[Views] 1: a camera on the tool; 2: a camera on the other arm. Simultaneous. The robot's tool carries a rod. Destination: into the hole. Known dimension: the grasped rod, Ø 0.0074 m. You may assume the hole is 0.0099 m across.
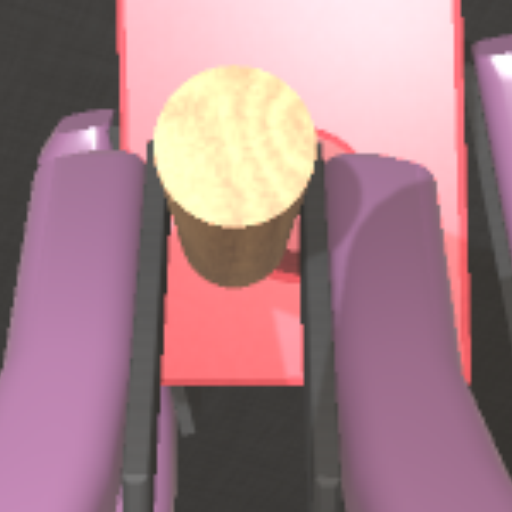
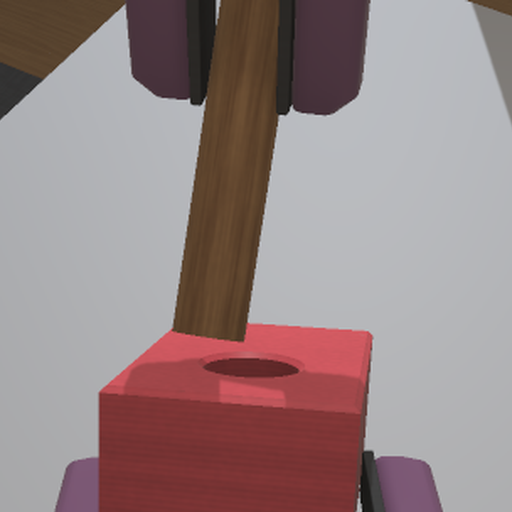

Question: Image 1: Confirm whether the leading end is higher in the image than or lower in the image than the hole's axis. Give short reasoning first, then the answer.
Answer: Leading end at x=233, y=234, hole at x=297, y=204
Gap along the axis ≈ 2.9 mm
Pushed straight in, it lands at x=237, y=229
Its miss has a component of 25.3 px toward the bottom of the picture
Scale that way ≈ 14.31 px/mm
Offset = 25.3 / 14.31 = 1.8 mm
Answer: Lower
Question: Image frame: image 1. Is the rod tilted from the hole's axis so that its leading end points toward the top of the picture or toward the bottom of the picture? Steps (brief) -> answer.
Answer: Leading end at x=233, y=234
30 mm back along its center line: x=234, y=185
If it were straight, that would be at x=188, y=299
The difference has a component of 112.7 px toward the top of the picture
At about 18.73 px/mm, that's 112.7 / 18.73 = 6.0 mm
Its tail end leans asin(6.0 / 30) = 12° that way, so its leading end points toward the bottom of the picture
Answer: Down
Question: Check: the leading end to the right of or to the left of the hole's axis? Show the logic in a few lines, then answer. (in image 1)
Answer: Leading end at x=233, y=234, hole at x=297, y=204
Gap along the axis ≈ 2.9 mm
Pushed straight in, it lands at x=237, y=229
Its miss has a component of 60.4 px left
Scale that way ≈ 14.32 px/mm
Offset = 60.4 / 14.32 = 4.2 mm
Answer: Left
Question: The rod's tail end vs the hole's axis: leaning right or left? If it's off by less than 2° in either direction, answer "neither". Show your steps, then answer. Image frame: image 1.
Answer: Leading end at x=233, y=234
30 mm back along its center line: x=234, y=185
If it were straight, that would be at x=188, y=299
The difference has a component of 44.5 px right
At about 18.69 px/mm, that's 44.5 / 18.69 = 2.4 mm
Its tail end leans asin(2.4 / 30) = 5° that way, so its leading end points left
Answer: Right
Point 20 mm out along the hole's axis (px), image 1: x=281, y=238
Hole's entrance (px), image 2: x=251, y=364
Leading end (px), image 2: x=208, y=336
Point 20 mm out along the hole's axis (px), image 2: x=259, y=161
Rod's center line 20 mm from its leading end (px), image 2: x=238, y=134
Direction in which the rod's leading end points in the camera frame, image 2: [-0.15, 0.98, 0.10]
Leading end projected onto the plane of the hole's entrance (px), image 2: x=207, y=364
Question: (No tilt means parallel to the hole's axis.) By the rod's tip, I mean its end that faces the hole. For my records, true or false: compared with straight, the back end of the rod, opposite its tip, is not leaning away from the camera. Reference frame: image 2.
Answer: False
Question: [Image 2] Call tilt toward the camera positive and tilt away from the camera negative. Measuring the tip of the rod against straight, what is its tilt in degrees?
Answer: +11°
